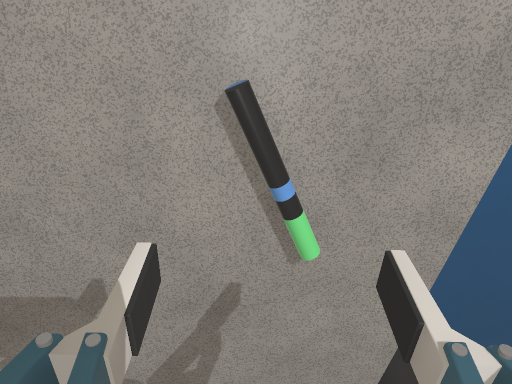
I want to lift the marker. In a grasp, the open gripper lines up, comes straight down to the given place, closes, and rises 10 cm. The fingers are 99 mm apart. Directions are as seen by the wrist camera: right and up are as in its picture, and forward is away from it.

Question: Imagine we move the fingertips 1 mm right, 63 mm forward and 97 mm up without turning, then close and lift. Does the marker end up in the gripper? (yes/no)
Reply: yes

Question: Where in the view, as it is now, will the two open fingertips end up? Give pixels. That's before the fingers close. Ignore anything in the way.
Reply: (187, 84) and (349, 90)

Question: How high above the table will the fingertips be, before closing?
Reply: 5 mm

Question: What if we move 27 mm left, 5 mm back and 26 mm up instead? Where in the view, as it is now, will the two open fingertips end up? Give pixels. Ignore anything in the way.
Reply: (92, 205) and (321, 212)

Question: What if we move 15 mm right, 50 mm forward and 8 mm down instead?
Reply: (207, 259) and (378, 264)

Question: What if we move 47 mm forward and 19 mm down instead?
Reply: (180, 280) and (353, 285)

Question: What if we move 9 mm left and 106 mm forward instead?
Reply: (184, 235) and (319, 239)

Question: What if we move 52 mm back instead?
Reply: (116, 293) and (435, 302)

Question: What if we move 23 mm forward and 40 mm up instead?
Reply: (170, 175) and (365, 181)

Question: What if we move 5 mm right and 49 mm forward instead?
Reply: (190, 246) and (361, 251)
